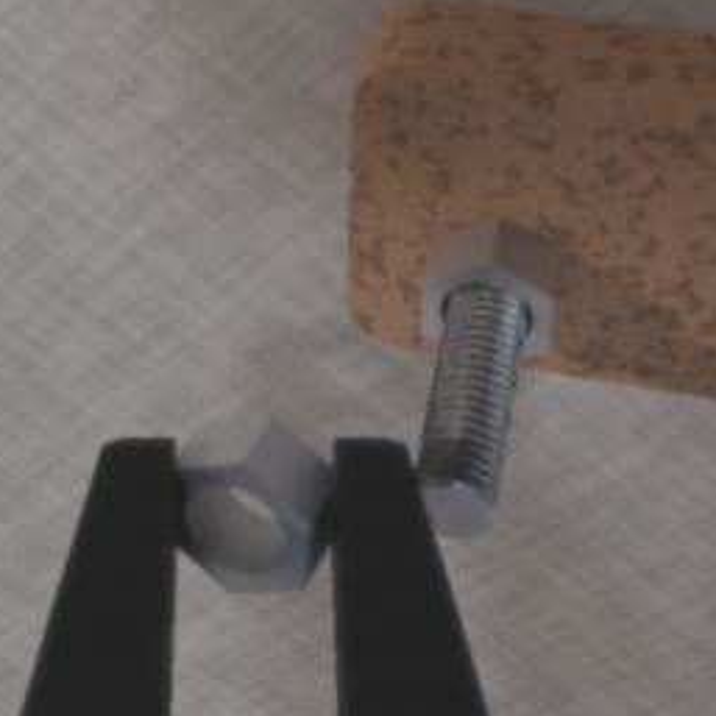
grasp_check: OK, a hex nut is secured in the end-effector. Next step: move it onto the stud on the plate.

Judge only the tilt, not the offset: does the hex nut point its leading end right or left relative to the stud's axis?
right
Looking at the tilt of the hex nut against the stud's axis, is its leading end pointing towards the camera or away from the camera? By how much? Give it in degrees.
away, 7 degrees
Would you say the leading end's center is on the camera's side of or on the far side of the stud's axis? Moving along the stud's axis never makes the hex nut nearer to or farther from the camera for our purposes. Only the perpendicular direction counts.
camera's side
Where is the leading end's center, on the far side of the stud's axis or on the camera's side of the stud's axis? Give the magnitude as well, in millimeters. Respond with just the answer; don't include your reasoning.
camera's side, 5.0 mm
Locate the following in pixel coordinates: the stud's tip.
(450, 512)
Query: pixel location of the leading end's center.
(269, 478)
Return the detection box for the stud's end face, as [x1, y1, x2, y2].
[407, 484, 494, 540]
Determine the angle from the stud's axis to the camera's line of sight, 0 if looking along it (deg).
52 degrees
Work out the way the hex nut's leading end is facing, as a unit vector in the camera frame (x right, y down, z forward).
[0.42, -0.44, 0.79]
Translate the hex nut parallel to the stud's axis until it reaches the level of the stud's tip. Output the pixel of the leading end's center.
(285, 421)
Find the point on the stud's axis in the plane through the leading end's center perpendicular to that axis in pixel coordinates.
(440, 571)
